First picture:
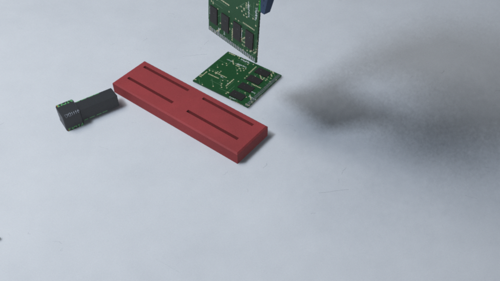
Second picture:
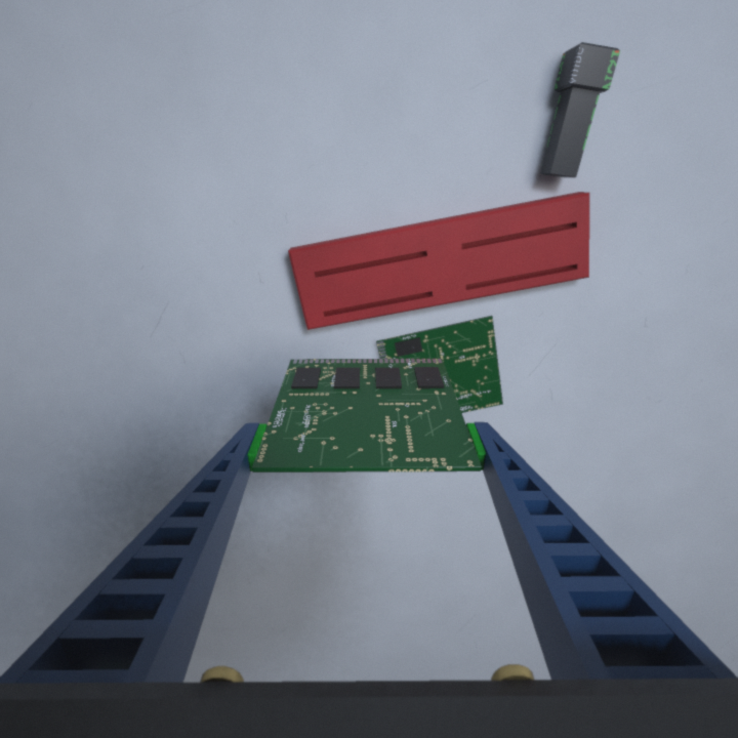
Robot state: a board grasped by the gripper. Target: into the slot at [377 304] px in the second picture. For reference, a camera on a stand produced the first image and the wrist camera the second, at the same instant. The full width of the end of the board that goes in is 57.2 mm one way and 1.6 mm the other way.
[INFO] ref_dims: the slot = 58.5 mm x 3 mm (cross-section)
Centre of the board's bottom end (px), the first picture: (232, 45)
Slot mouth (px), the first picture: (227, 111)
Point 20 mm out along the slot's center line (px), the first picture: (226, 94)
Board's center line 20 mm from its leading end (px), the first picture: (232, 24)
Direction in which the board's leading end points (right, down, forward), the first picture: [-0.05, 0.69, 0.72]
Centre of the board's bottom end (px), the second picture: (366, 360)
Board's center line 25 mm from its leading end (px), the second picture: (366, 391)
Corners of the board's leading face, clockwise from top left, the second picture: (293, 358), (439, 358), (439, 362), (293, 362)
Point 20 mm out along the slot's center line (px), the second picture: (380, 314)
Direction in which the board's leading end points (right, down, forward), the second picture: [-0.01, -0.42, 0.91]
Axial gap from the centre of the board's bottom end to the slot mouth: 76.5 mm
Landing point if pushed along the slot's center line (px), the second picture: (362, 306)
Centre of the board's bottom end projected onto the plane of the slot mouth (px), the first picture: (234, 115)
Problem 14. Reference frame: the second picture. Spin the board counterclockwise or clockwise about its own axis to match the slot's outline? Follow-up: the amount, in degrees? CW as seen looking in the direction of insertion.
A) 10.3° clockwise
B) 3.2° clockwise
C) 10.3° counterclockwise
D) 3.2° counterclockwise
C
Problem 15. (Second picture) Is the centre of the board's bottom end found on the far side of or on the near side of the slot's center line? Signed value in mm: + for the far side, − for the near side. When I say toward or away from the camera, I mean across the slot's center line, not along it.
0.2
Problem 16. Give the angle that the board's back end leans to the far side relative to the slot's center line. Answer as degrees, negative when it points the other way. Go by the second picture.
2.0
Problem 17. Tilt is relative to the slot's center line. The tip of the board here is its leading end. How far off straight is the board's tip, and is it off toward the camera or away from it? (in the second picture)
2.0°, toward the camera
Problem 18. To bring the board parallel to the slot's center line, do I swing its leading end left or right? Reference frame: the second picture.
Left
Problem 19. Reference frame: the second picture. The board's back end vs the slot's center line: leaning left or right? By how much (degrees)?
2.0° left
